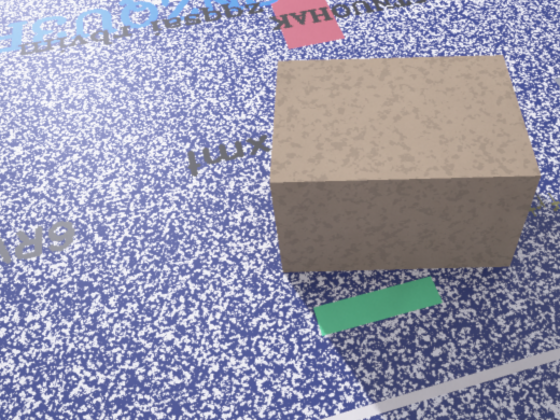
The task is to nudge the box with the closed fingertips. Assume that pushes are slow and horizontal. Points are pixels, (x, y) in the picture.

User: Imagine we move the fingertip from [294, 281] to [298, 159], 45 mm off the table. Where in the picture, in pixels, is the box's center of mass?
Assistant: [393, 163]

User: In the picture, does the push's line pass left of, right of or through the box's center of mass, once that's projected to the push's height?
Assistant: Left of it

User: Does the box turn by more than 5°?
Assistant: Yes.
